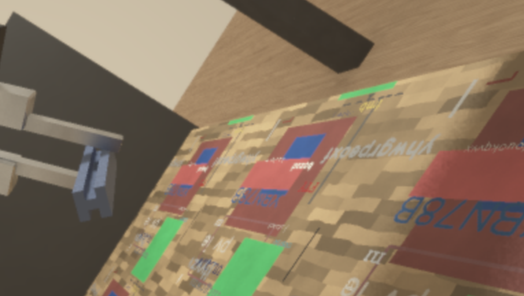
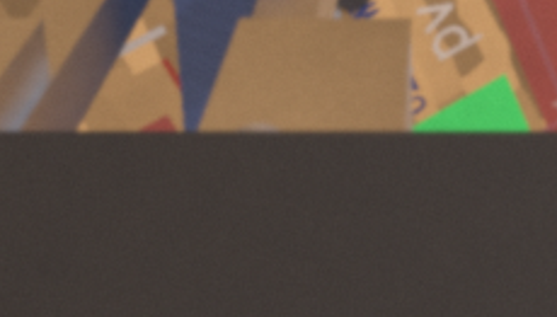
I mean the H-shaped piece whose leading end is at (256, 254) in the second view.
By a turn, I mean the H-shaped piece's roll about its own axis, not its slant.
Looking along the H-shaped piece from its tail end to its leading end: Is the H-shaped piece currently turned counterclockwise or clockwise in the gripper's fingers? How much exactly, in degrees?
Clockwise, 28.7 degrees
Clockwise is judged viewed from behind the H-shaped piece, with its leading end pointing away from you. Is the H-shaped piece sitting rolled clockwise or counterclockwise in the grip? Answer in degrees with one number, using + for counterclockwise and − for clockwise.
-28.7
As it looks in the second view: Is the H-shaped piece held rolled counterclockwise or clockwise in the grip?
Clockwise
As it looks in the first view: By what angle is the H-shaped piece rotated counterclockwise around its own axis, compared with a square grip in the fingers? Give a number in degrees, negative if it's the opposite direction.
28.7
